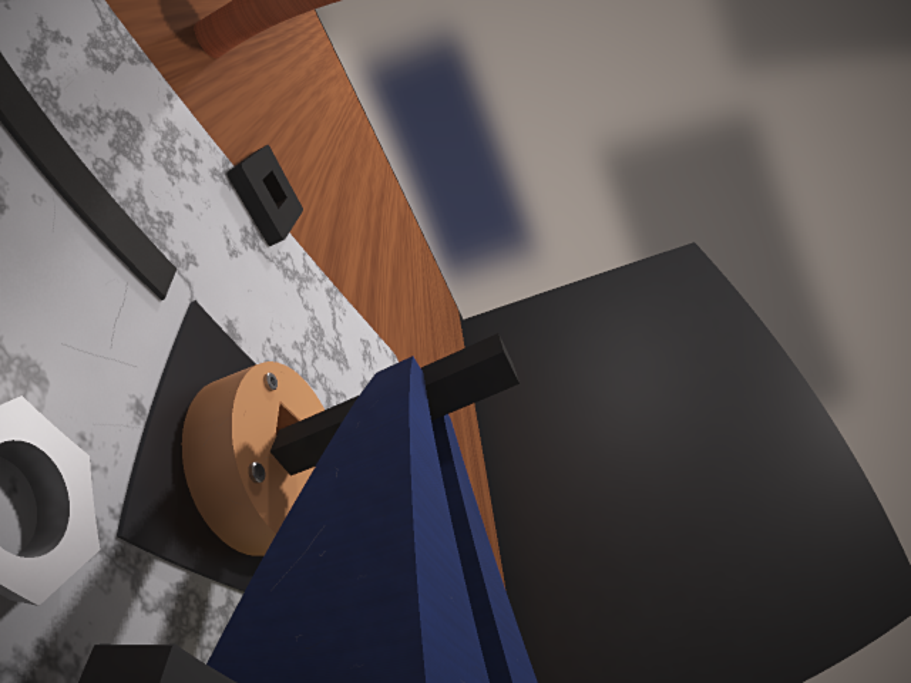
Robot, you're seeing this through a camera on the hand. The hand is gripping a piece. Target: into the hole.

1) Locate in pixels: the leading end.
(284, 452)
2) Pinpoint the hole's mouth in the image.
(289, 427)
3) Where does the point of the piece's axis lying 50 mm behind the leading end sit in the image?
(405, 402)
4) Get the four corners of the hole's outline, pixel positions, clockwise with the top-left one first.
(280, 402), (301, 421), (298, 452), (276, 433)
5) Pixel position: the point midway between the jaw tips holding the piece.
(414, 393)
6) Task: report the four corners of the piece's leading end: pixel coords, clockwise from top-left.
(279, 430), (298, 453), (290, 476), (269, 451)
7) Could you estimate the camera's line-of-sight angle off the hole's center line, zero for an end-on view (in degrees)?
58°
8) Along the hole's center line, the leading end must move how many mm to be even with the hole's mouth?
1 mm
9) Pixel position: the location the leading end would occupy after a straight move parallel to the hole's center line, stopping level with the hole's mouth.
(282, 453)
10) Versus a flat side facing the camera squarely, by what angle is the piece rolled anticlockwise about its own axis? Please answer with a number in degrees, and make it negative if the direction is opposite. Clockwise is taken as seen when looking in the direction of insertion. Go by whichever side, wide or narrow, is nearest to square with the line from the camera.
+30
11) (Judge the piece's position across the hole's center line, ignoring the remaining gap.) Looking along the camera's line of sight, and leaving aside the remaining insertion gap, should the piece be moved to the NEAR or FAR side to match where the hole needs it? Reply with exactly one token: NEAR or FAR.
FAR
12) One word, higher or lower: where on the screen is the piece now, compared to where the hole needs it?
lower
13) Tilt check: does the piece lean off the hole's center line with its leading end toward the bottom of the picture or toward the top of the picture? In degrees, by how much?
Down, 6°
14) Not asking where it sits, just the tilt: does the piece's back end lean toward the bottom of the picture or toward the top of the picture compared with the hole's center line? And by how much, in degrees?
Up, 6°
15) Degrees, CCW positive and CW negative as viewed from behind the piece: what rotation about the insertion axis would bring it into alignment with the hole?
20°
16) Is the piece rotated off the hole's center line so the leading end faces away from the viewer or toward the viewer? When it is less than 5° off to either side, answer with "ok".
ok
